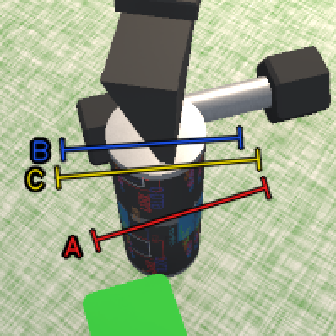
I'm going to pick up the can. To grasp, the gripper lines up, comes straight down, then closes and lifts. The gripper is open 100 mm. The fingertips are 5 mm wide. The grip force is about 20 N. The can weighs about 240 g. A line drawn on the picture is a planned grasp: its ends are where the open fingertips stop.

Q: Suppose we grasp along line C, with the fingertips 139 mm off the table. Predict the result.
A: The fingers miss it, and close on air.
